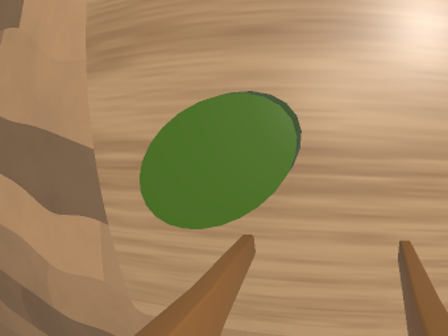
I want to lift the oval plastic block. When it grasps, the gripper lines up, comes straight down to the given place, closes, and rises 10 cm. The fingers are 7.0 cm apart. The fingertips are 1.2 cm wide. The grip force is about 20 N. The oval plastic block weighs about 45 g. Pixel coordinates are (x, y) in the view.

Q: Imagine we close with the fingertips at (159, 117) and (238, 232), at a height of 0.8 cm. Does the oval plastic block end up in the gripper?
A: Yes.
